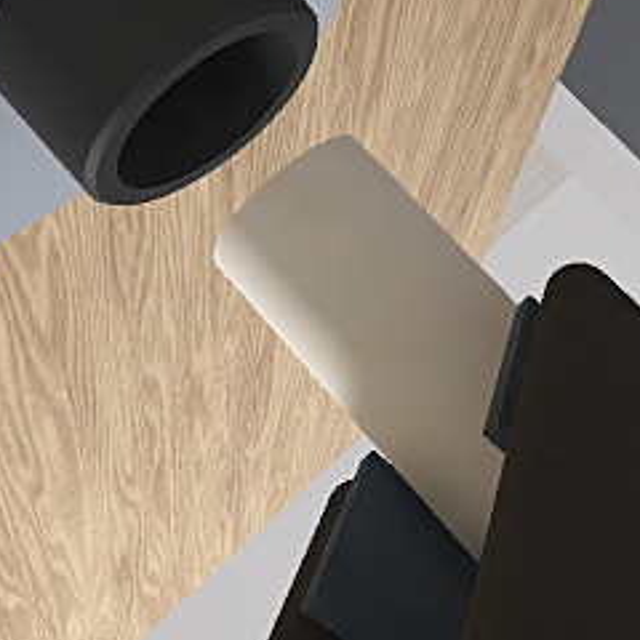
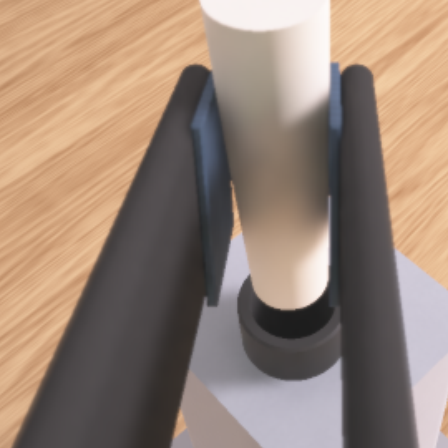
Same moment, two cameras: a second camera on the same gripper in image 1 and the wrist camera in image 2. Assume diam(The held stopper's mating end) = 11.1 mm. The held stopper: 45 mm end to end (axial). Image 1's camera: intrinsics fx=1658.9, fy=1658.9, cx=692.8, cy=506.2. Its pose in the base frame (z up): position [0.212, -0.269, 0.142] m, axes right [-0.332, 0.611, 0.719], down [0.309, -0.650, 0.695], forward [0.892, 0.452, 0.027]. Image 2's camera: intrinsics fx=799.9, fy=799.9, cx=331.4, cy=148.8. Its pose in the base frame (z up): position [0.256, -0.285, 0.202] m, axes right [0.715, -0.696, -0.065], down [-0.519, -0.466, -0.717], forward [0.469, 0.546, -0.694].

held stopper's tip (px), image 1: (286, 201)
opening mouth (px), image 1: (210, 111)
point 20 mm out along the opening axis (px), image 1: (456, 393)
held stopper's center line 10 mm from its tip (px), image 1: (415, 340)
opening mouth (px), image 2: (292, 299)
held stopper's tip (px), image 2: (289, 277)
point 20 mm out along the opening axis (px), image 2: (286, 210)
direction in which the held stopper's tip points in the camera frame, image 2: [0.01, 0.70, 0.72]
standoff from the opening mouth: 6.5 mm
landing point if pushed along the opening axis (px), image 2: (291, 303)
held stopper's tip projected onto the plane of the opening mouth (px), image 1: (206, 109)
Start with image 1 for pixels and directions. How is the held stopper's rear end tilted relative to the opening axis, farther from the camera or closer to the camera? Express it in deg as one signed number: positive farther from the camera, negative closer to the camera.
+2
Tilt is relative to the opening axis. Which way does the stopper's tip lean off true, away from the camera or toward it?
Toward
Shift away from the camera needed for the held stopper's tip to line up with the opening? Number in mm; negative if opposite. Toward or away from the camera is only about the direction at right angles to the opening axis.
+0.6
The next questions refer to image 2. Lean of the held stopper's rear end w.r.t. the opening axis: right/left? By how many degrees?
left, 1°
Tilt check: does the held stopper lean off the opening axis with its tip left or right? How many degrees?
right, 1°
